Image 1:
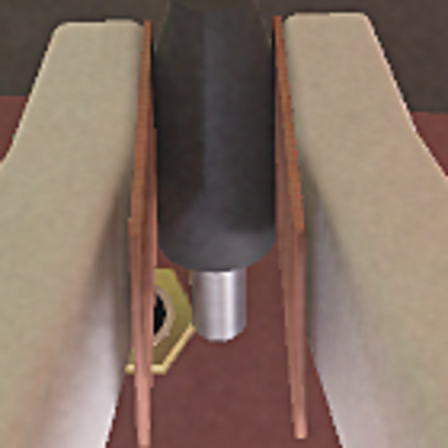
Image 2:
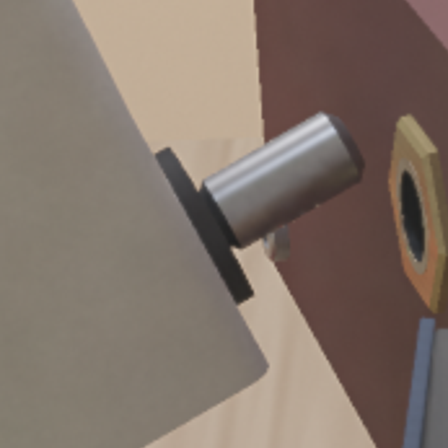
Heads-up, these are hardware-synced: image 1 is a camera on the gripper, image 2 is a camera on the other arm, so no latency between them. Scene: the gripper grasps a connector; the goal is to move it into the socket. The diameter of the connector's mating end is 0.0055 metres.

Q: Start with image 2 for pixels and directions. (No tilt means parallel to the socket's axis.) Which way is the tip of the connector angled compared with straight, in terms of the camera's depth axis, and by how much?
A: Toward the camera, 6°
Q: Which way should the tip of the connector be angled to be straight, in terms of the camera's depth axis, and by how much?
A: Away from the camera, 6°
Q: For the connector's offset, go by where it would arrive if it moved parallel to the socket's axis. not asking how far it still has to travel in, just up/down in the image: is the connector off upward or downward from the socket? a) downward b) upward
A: b
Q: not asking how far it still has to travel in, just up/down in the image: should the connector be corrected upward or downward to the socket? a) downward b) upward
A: a
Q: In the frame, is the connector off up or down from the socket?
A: up
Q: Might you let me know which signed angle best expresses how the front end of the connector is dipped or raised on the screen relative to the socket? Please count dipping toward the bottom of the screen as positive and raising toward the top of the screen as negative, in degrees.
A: -21°
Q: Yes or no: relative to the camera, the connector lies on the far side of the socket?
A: Yes
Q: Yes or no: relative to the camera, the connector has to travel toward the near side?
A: Yes
